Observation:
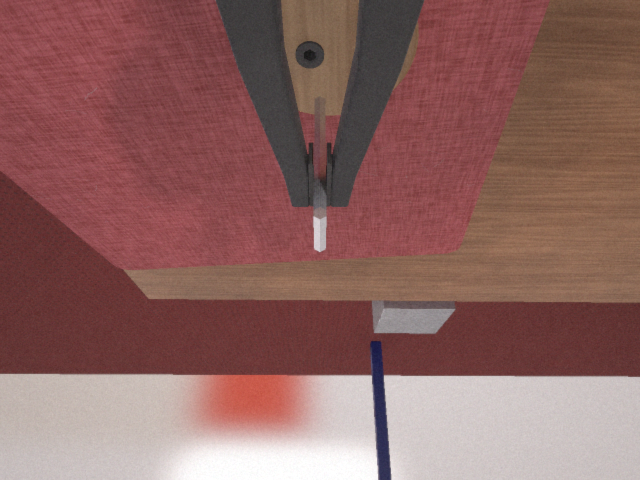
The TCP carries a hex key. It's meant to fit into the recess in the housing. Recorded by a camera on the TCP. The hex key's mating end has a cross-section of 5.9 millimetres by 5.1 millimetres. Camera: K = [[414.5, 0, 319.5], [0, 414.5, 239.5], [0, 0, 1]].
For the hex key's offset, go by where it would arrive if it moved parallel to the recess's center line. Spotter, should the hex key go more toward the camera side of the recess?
Yes
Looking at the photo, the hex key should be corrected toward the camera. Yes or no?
Yes
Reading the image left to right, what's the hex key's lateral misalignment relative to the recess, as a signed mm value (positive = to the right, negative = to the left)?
+5.1 mm
